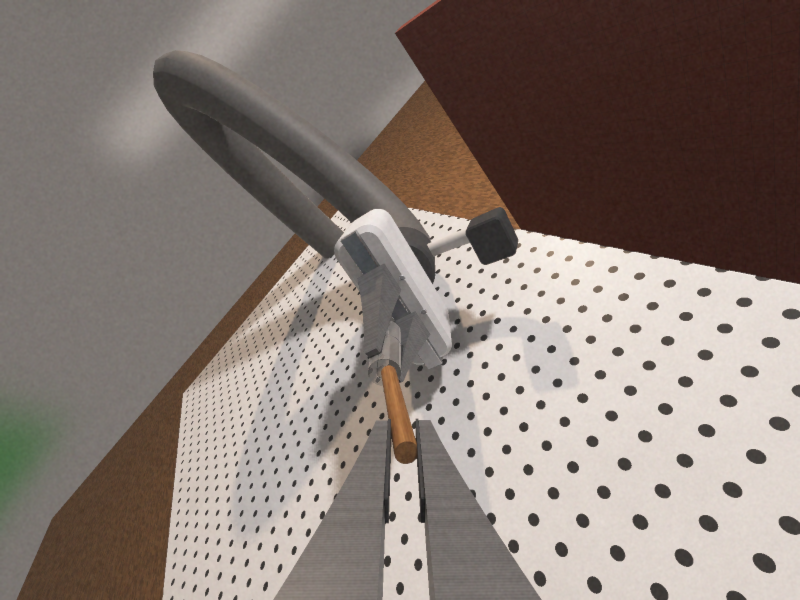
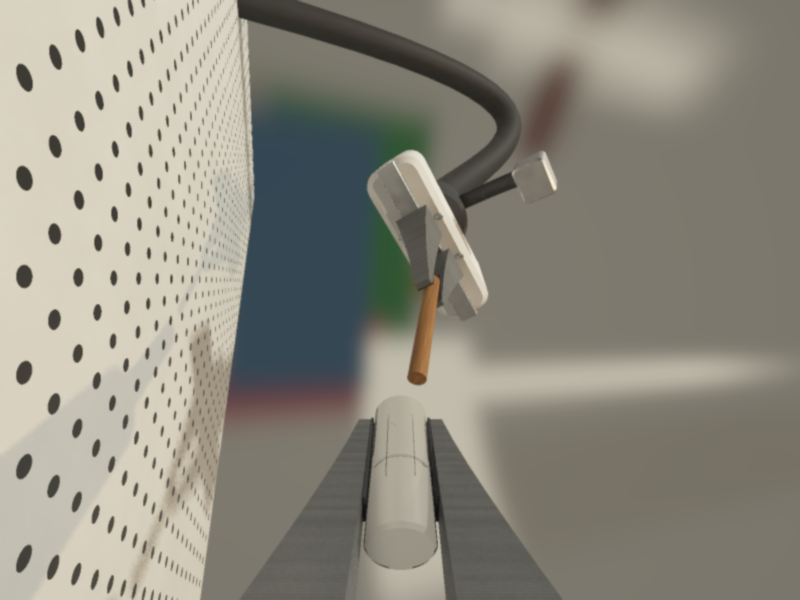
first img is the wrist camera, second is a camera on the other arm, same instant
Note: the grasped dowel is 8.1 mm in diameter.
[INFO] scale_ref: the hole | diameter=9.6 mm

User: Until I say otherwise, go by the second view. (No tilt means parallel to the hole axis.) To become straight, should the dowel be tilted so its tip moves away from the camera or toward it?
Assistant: It should be tilted so its tip moves toward the camera.
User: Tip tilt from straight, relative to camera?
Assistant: 13° away from the camera.
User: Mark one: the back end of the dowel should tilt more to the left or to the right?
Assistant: left
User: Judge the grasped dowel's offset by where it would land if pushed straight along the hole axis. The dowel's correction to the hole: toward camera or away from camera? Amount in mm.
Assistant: Away from camera, 7.0 mm.
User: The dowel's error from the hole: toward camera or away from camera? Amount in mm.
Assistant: Toward camera, 7.0 mm.
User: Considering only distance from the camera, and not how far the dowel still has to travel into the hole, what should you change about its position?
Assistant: Move it farther from the camera
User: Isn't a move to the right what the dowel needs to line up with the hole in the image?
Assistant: No
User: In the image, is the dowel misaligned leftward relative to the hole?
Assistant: No
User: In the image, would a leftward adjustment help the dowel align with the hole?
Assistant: Yes
